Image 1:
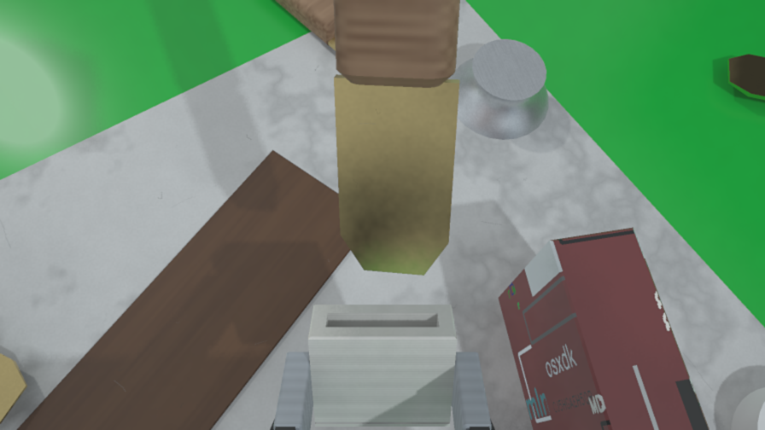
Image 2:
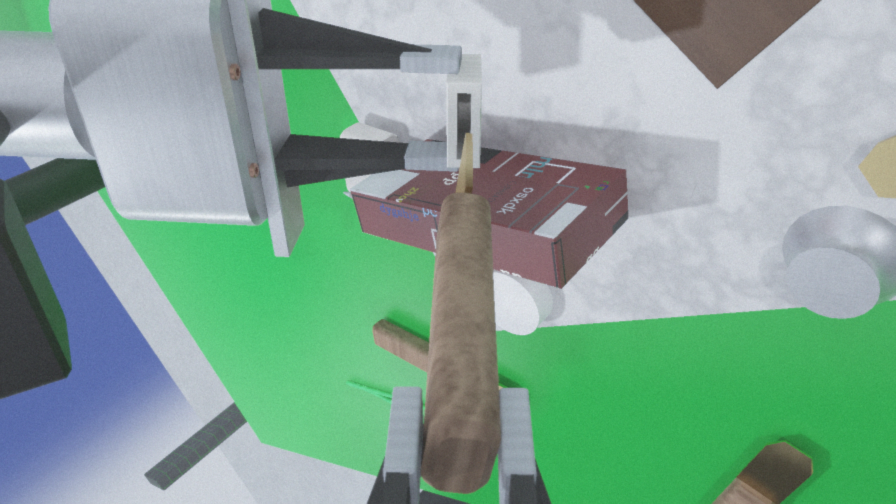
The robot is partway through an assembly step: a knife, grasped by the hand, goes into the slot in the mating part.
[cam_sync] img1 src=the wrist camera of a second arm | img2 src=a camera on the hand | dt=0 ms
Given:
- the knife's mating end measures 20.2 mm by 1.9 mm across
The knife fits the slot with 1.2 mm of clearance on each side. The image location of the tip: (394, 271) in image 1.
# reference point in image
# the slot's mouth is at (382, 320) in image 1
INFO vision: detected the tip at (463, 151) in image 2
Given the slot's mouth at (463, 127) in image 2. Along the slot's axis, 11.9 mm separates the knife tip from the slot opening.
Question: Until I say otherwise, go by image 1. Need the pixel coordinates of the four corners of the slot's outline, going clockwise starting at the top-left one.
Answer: (327, 313), (437, 313), (439, 327), (325, 327)
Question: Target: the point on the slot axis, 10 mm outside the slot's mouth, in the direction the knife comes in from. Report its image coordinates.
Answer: (382, 280)
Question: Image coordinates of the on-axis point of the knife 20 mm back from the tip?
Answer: (395, 178)
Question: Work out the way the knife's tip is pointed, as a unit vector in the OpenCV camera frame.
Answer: [0.00, 0.87, 0.50]
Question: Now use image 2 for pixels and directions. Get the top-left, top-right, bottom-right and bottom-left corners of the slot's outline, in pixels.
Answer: (456, 93), (471, 93), (470, 159), (456, 159)
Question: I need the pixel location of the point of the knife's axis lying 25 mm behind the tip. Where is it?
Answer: (463, 194)
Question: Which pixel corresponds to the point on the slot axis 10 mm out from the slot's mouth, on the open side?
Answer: (463, 141)
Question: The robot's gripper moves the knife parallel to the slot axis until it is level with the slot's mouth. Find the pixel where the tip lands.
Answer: (464, 133)
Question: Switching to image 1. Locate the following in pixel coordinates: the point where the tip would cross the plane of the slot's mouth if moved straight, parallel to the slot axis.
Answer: (393, 319)
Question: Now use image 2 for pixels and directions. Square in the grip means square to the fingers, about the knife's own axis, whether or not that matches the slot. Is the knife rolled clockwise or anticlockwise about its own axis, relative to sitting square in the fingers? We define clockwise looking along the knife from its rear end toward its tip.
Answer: Clockwise
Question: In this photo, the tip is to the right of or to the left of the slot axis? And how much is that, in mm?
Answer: 0.2 mm right
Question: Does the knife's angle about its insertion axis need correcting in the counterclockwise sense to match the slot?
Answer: Yes.
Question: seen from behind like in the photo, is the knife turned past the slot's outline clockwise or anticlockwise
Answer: clockwise
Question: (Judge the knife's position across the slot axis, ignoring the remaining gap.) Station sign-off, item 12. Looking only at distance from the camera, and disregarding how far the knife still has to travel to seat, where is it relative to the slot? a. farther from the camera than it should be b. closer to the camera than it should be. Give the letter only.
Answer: a
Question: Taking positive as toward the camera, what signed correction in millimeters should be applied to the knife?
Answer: +2.2 mm
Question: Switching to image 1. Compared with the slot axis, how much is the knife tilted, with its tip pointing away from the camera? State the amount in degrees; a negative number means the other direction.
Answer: 0
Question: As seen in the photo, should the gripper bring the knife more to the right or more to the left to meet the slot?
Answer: It should bring it more to the left.
